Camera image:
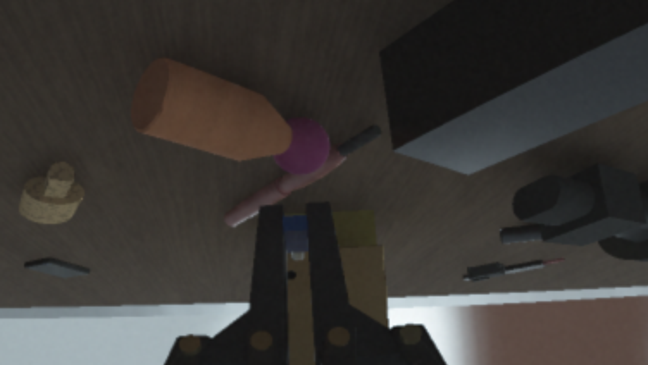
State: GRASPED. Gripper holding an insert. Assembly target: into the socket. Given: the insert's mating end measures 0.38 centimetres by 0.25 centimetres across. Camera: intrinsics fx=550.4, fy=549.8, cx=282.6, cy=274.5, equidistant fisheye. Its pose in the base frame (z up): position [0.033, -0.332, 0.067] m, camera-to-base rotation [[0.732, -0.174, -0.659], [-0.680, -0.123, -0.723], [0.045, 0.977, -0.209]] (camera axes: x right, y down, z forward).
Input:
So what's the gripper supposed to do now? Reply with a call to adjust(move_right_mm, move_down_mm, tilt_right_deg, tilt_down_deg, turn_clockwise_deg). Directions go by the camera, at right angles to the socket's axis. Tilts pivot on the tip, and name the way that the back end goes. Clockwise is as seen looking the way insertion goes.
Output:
adjust(-3.5, 0.2, 0, 0, 0)
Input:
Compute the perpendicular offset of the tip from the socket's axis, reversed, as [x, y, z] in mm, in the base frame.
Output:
[-2.7, 2.2, 0.1]
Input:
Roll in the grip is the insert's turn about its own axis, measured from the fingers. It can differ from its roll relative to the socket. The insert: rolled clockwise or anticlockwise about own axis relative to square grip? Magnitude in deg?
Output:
Can't tell exactly from this view: probably between 18° clockwise and 20° anticlockwise. A closer look or another angle would help.
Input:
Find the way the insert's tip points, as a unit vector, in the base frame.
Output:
[-0.64, -0.76, 0.00]
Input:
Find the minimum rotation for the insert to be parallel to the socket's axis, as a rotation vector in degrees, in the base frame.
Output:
[0, 0, 0]
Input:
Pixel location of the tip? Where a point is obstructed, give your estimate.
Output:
(298,256)
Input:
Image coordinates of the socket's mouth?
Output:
(289,275)
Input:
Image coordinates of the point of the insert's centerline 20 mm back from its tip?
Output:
(296,238)
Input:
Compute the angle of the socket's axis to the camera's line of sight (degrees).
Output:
12
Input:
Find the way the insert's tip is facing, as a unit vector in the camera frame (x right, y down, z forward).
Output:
[0.05, 0.21, 0.98]
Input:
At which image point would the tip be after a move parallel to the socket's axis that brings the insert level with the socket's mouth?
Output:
(299,274)
